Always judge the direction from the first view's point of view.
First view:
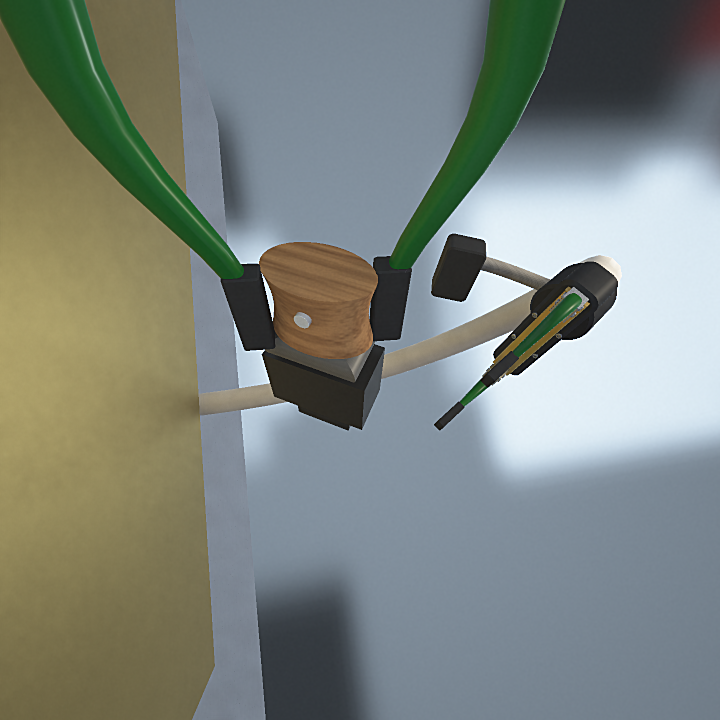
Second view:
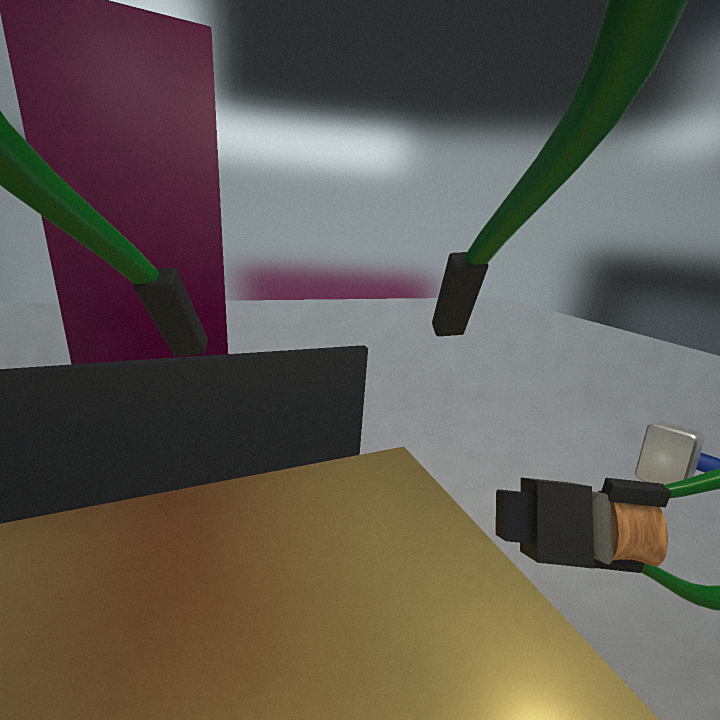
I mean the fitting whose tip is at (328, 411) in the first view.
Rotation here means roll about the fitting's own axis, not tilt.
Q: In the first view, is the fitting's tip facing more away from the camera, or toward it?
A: away

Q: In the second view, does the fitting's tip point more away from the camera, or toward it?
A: toward

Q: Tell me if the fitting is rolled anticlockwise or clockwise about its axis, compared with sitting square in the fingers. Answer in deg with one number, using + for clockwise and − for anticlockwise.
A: 28.9
